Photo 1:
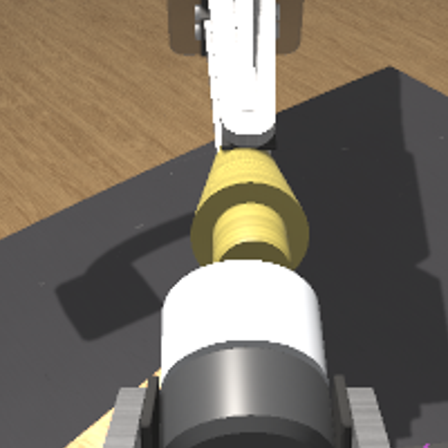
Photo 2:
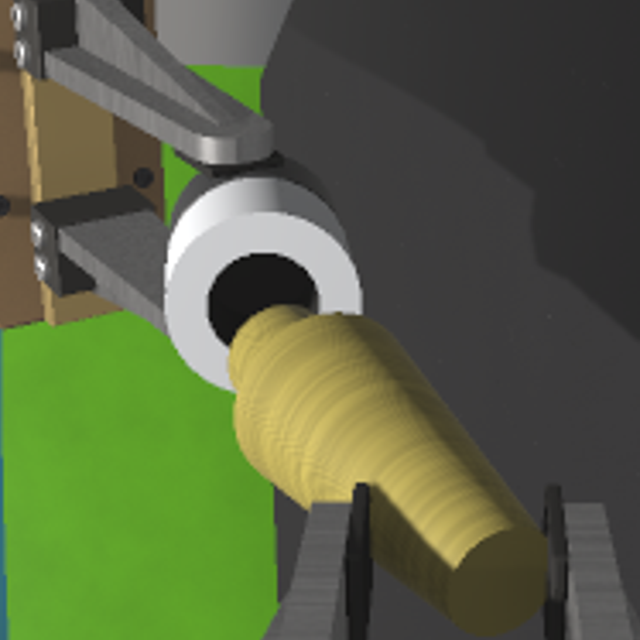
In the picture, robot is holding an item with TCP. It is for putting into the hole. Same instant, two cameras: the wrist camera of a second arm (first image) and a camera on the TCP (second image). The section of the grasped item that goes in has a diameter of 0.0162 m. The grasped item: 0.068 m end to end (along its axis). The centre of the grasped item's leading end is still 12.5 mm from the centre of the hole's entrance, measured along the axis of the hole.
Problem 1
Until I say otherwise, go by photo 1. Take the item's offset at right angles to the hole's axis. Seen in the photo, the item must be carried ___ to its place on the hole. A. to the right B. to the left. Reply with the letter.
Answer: B
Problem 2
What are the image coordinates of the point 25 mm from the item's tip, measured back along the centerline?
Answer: (248, 222)
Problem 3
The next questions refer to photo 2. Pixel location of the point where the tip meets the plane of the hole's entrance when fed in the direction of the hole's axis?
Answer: (273, 323)
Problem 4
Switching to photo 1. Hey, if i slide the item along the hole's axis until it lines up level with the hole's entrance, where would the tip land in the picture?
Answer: (256, 320)
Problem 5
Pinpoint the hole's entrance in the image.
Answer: (240, 315)
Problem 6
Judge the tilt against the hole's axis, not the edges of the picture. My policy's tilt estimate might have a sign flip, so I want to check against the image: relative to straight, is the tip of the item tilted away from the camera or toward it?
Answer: The tip is tilted toward the camera.
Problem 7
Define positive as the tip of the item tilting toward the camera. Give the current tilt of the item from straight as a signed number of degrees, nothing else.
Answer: 17.6
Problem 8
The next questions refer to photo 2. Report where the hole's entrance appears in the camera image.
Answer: (263, 306)
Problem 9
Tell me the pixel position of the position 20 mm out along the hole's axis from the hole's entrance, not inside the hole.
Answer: (269, 358)
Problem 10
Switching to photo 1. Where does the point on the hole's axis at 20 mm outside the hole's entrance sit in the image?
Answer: (237, 243)
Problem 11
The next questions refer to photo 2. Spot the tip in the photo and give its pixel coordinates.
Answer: (278, 355)
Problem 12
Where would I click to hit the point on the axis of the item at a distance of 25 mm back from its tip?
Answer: (346, 424)
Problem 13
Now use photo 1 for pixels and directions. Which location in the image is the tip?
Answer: (253, 274)
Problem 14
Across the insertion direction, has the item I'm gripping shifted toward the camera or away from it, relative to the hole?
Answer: It has shifted away from the camera.
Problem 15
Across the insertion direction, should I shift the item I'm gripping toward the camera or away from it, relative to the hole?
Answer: I should shift it toward the camera.
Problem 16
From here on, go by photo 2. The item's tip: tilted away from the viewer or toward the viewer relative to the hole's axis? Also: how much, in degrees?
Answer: 1.4 degrees toward
